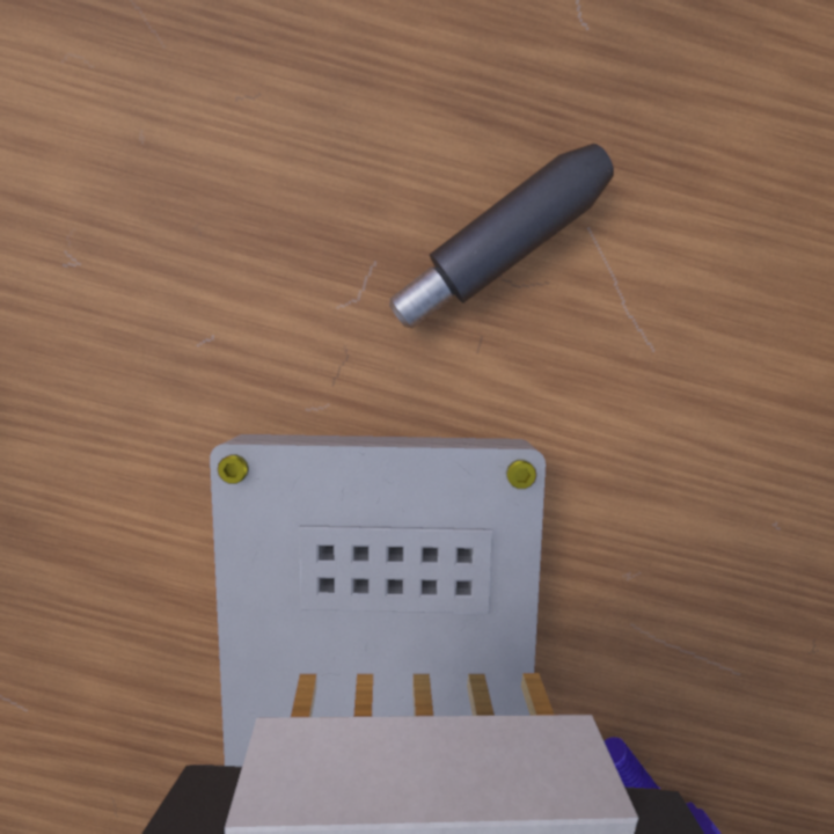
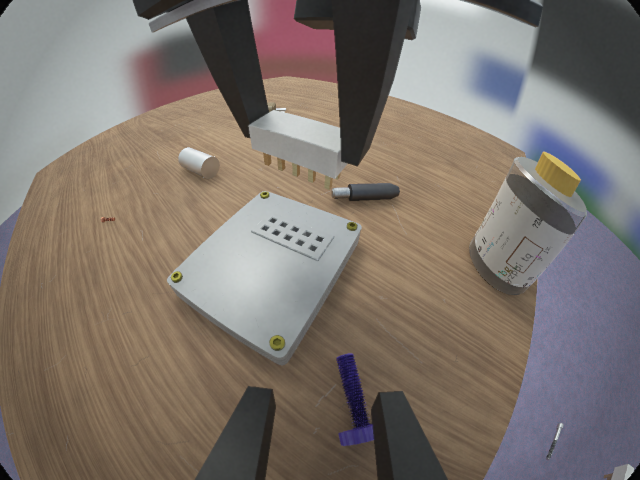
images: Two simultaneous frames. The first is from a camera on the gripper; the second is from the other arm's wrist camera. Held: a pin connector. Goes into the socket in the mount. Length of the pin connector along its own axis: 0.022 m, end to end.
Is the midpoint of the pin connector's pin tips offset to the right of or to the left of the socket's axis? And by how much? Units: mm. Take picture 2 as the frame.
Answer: 5 mm right

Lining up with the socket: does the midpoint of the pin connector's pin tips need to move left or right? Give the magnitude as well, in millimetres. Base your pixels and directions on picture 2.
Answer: 5 mm left

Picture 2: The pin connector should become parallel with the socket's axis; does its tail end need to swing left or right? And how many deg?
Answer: 1.0 degrees right

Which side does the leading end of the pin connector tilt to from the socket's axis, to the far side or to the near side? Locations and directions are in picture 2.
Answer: Far side

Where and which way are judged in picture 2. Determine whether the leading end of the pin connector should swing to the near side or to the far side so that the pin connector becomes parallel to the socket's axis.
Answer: Near side

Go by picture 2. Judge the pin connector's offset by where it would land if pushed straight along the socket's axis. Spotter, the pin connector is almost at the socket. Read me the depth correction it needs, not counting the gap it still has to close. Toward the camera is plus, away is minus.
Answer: -3 mm

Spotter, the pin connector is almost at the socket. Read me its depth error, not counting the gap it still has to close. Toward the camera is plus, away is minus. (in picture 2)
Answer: +3 mm

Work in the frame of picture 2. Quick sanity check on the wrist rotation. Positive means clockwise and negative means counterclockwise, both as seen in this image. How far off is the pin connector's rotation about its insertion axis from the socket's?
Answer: 2.0°
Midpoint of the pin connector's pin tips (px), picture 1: (419, 701)
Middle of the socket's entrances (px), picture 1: (395, 571)
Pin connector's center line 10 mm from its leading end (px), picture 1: (424, 768)
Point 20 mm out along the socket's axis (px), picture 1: (389, 619)
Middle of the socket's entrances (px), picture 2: (291, 233)
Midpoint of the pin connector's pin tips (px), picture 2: (301, 169)
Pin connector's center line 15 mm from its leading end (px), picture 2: (301, 142)
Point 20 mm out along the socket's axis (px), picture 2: (290, 205)
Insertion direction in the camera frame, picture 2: [-0.05, 0.70, 0.71]
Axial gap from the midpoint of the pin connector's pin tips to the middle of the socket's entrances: 42 mm
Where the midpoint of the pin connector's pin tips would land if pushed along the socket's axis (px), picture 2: (300, 236)
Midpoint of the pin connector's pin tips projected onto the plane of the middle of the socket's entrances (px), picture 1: (420, 570)

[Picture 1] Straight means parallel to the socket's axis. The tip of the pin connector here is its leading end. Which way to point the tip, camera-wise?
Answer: Away from the camera.

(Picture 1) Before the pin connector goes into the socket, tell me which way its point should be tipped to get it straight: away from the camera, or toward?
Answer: Away
